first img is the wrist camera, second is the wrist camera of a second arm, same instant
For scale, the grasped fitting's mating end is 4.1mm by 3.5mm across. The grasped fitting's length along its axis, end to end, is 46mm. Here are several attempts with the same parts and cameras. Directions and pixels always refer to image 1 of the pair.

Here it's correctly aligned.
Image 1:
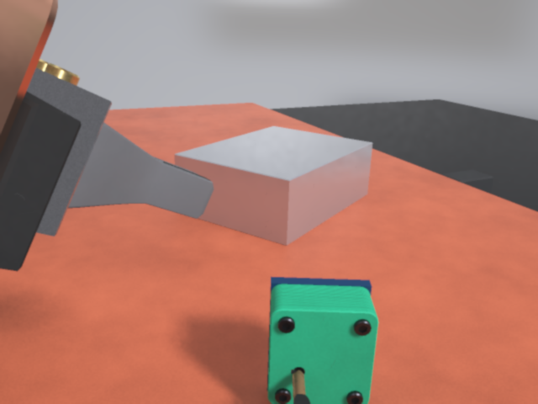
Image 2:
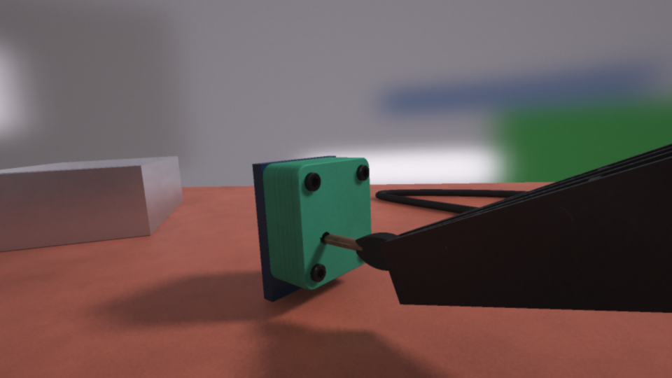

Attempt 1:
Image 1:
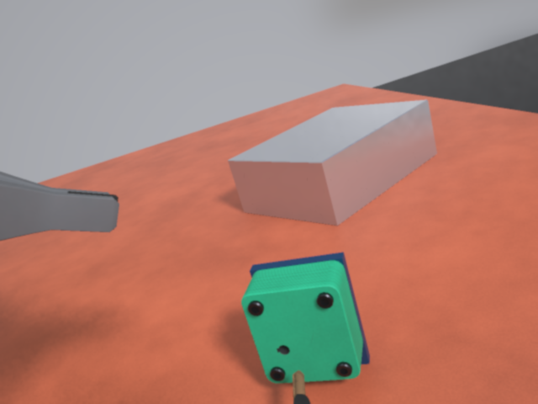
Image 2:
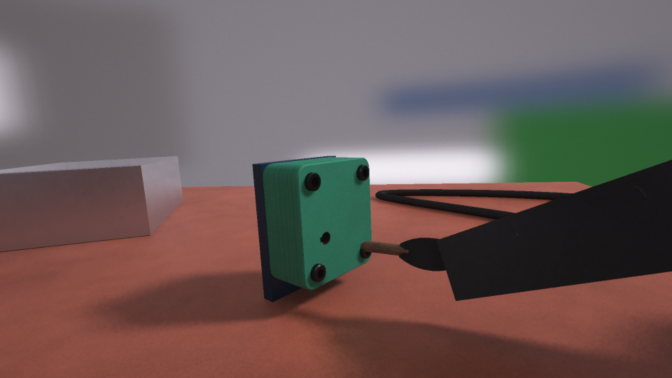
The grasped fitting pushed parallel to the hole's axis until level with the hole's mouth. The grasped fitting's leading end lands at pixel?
(303, 354)
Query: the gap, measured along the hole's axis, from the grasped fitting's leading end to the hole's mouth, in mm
9.5 mm

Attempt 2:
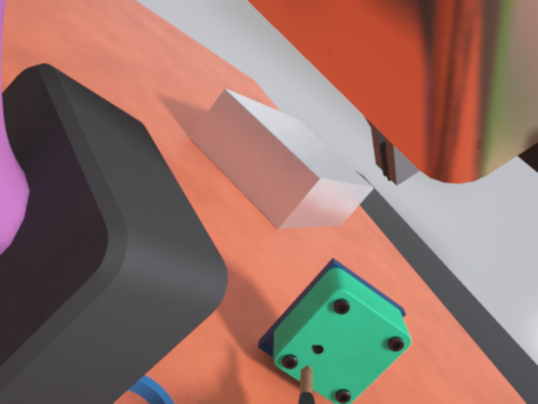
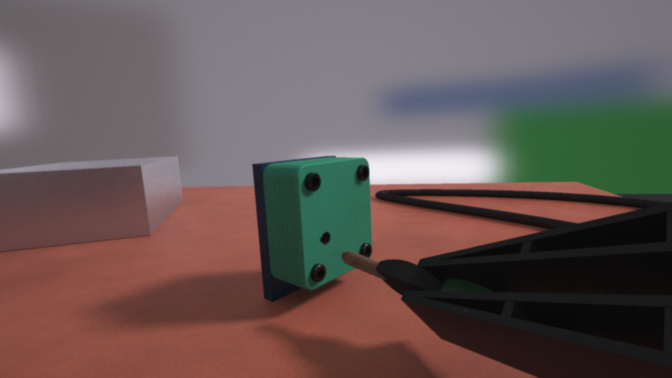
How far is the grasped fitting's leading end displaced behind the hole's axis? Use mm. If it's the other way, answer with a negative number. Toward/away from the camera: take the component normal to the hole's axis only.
-0.9
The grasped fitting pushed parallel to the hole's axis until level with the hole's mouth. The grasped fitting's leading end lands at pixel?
(305, 348)
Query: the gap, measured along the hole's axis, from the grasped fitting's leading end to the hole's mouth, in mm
10.6 mm

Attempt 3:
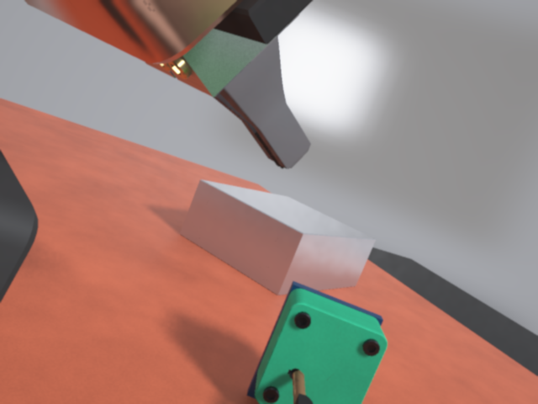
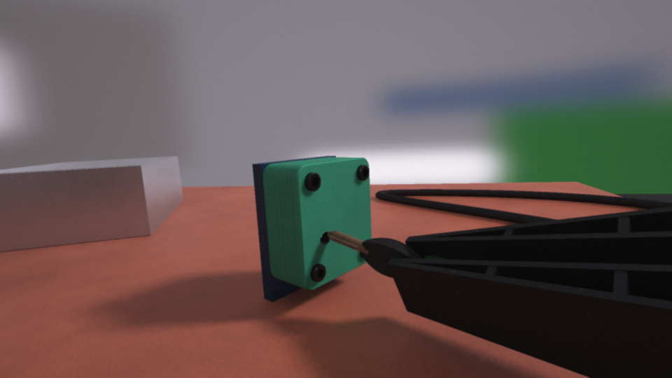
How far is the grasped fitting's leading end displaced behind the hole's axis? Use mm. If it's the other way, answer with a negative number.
-1.2
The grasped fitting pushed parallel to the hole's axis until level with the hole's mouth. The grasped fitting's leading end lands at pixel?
(298, 371)
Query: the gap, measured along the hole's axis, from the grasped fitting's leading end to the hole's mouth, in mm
0.9 mm

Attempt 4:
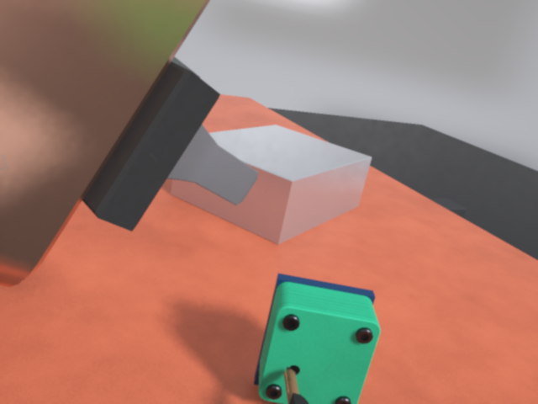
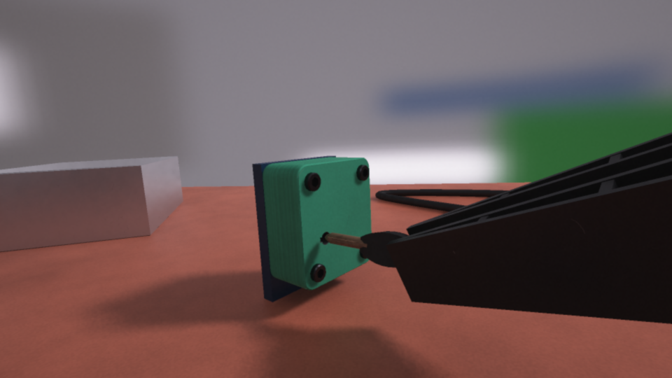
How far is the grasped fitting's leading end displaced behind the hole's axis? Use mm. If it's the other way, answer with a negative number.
-1.6
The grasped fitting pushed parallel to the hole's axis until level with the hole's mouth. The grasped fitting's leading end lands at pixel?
(289, 366)
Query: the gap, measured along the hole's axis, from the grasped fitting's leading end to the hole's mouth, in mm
2.2 mm
